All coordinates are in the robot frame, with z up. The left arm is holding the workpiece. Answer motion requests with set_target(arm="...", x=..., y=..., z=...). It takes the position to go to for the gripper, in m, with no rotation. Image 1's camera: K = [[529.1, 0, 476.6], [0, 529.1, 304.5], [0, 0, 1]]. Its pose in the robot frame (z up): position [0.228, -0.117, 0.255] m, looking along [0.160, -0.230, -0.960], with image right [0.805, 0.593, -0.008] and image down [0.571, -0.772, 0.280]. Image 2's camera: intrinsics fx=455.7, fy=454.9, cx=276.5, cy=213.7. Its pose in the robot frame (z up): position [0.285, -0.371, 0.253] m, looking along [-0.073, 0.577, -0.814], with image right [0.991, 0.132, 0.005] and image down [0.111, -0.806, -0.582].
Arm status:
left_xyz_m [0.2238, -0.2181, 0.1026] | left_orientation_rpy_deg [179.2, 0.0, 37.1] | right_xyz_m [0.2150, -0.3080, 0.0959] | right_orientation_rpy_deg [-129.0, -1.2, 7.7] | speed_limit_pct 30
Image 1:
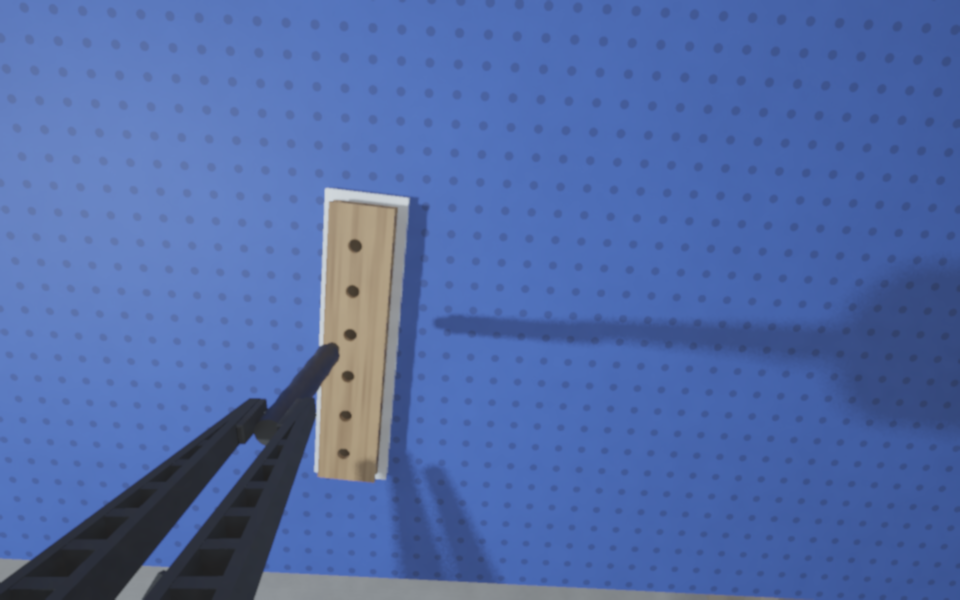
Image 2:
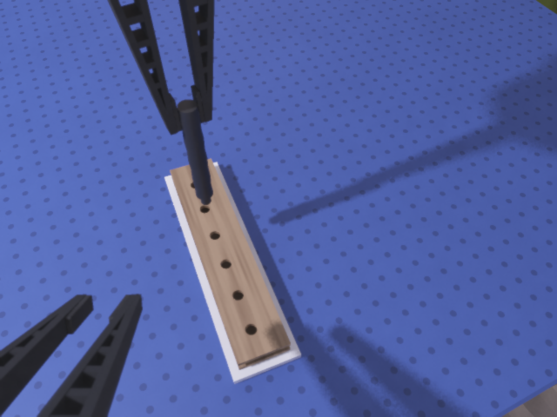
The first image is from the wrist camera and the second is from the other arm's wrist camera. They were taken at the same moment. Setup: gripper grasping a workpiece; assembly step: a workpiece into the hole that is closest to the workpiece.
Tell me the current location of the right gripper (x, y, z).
[0.2150, -0.3080, 0.0959]
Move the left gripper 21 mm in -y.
set_target(arm="left", x=0.2238, y=-0.2391, z=0.1026)
